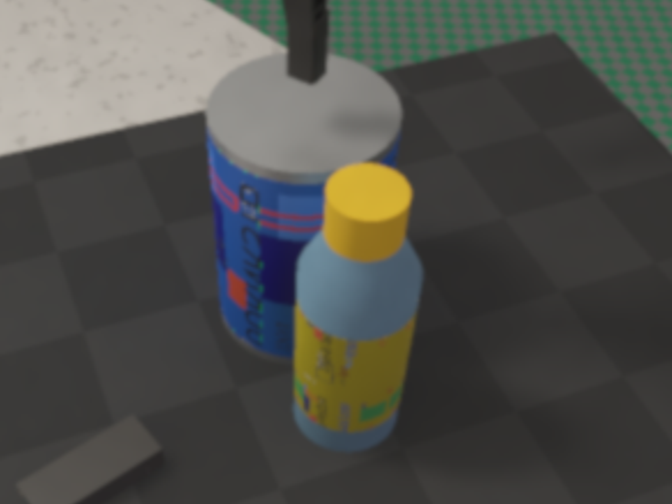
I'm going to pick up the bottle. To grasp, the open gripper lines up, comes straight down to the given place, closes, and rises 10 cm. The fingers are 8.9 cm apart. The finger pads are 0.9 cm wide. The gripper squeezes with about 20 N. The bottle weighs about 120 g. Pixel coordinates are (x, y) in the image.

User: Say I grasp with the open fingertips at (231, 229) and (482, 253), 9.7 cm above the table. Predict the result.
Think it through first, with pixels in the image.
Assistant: Way in: clear.
The fingers overlap it by 2.6 cm from their tips.
Width at the pads: 3.2 cm
Once gripped, the pads press on it about 30° from head-on.
Weight: about 120 g
Center of mass: (353, 329), 0.3 cm horizontally from the middle of where it's gripped
The pads can hold that.
Answer: It's held firmly, and lifts cleanly.
